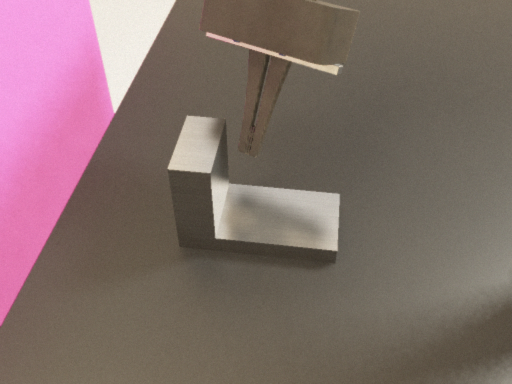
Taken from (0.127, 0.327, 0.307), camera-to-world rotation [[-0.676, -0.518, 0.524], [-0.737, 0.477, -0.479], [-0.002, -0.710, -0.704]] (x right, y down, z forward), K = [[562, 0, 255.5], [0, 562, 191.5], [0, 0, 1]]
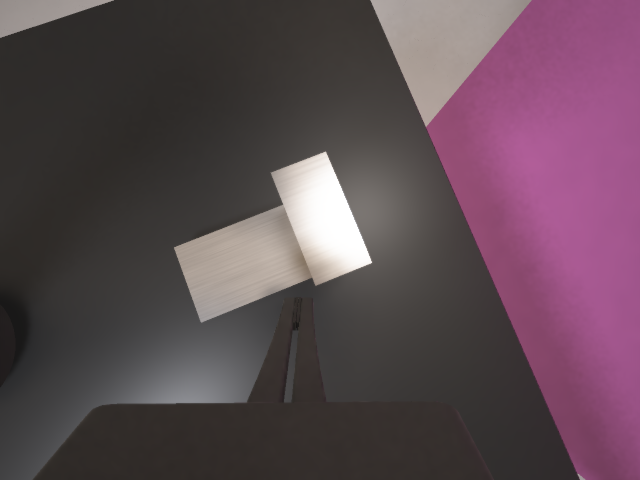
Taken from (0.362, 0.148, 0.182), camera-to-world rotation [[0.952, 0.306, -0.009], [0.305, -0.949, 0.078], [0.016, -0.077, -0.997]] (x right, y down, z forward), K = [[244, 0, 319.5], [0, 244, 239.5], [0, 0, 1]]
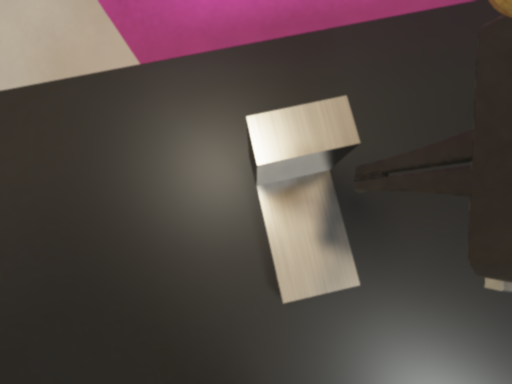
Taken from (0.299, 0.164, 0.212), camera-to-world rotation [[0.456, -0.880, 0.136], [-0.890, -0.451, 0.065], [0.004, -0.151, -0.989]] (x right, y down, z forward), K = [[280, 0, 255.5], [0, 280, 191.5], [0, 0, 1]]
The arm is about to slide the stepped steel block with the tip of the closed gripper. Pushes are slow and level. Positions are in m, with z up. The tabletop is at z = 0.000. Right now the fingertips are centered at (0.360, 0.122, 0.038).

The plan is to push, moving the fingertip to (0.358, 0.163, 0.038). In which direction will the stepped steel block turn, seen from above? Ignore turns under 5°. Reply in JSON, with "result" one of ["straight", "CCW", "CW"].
{"result": "CCW"}

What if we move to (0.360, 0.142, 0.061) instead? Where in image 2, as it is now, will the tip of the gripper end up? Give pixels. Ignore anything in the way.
(307, 270)

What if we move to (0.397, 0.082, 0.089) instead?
(351, 467)

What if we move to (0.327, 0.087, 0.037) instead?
(225, 341)

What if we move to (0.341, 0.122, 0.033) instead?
(268, 289)
